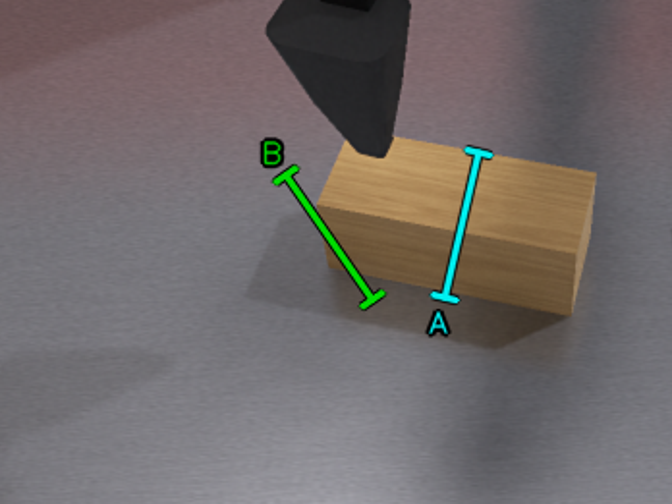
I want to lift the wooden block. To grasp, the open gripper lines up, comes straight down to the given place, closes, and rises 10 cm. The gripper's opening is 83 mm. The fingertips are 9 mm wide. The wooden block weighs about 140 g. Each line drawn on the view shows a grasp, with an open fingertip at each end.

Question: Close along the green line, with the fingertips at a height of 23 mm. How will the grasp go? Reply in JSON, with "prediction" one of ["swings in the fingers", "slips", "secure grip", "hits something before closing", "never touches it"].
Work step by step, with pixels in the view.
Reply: Open fingertips: (285, 175) and (372, 299)
Way in: clear.
The fingers overlap it by 22 mm from their tips.
They meet a corner or a slope.
That's too steep for friction to hold.
Answer: {"prediction": "slips"}
